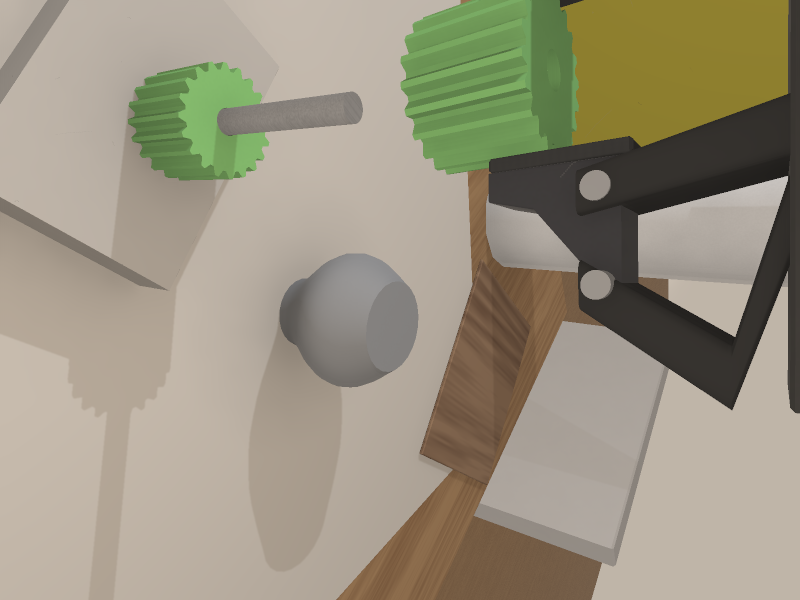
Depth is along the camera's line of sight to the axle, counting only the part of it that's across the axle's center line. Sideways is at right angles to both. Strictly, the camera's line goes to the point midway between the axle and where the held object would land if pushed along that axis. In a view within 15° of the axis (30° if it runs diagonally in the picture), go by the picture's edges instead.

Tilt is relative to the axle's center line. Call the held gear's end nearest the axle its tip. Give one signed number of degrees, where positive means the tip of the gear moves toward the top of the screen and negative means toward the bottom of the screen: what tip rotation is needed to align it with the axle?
6
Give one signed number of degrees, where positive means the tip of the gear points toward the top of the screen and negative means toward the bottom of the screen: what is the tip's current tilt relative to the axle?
-6
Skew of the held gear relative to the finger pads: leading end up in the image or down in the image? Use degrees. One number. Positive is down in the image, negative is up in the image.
0
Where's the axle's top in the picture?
[353, 107]
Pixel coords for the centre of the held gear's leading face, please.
[442, 98]
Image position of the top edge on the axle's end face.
[351, 91]
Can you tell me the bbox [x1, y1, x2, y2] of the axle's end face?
[343, 91, 362, 123]
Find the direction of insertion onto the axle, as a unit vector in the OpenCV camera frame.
[-0.82, -0.12, 0.56]
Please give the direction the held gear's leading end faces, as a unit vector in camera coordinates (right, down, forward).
[-0.82, 0.00, 0.57]
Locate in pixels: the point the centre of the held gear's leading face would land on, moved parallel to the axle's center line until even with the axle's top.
[353, 108]
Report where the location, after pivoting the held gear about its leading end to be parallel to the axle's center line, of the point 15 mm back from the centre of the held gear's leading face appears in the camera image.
[515, 90]
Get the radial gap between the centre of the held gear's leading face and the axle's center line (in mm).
0.1
